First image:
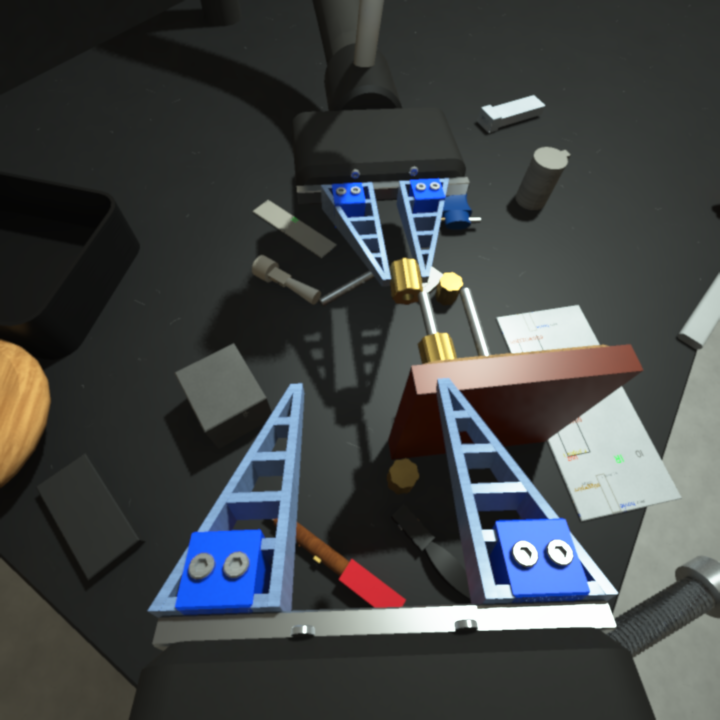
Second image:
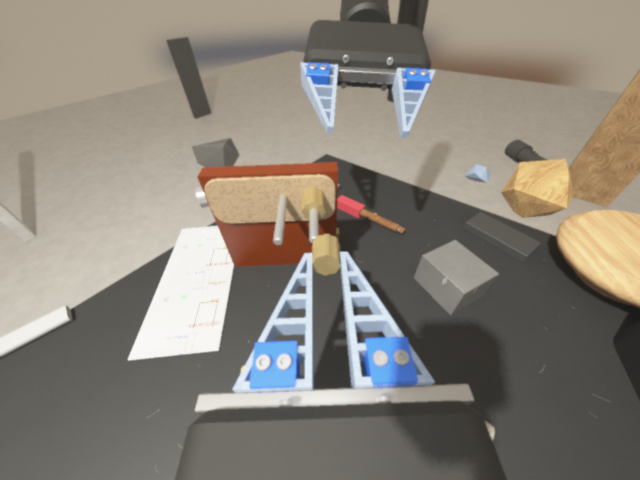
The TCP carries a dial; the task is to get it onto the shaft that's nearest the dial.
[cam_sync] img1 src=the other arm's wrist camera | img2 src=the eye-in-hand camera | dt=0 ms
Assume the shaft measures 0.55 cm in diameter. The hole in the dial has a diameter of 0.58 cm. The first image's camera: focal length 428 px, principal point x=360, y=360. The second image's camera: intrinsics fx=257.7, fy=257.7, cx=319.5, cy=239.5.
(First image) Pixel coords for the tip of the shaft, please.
x=422, y=294
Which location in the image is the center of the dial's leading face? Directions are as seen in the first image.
x=408, y=297
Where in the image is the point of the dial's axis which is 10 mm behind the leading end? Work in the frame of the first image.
x=405, y=280
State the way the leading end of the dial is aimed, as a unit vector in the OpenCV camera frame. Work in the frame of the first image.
[0.09, 0.91, -0.40]
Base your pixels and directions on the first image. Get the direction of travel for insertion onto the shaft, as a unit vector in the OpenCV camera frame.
[0.13, 0.88, -0.47]
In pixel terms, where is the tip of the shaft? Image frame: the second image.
x=314, y=240
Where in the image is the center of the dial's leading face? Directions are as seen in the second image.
x=326, y=243
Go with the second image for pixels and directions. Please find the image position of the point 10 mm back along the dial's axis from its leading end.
x=326, y=255
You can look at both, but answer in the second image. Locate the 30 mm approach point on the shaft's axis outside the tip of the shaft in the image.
x=314, y=282
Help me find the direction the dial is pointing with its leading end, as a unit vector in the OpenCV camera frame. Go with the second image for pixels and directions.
[0.01, -0.65, 0.76]
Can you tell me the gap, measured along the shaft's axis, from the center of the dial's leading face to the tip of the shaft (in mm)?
0.8
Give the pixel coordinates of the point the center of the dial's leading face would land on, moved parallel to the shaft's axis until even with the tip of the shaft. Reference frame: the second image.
x=326, y=242
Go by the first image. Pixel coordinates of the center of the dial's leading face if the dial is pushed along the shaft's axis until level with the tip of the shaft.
x=408, y=298
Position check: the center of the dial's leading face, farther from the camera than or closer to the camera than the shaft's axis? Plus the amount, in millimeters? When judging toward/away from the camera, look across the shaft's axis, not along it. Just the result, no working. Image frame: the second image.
2.3 mm farther
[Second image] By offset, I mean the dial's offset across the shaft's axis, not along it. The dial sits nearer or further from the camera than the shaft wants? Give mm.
Further, 2.3 mm.
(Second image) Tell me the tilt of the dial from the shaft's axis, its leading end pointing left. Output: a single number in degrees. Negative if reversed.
-2
